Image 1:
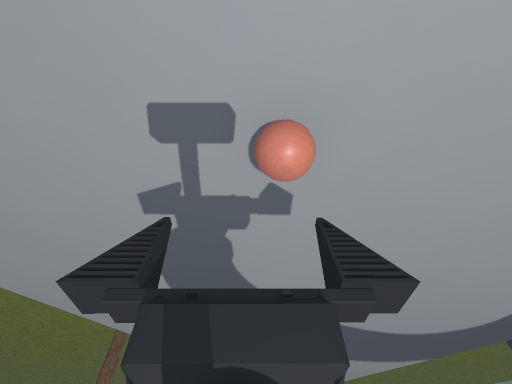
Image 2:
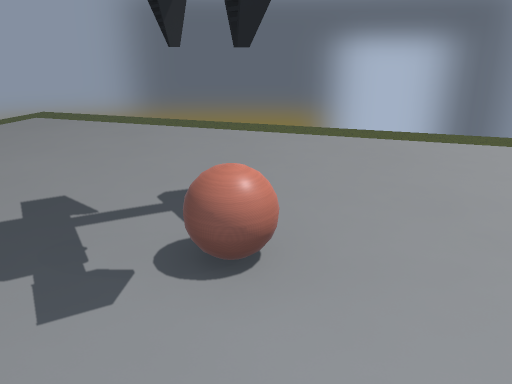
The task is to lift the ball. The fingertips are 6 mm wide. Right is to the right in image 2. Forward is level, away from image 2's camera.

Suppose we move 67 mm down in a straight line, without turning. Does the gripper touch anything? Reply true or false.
true
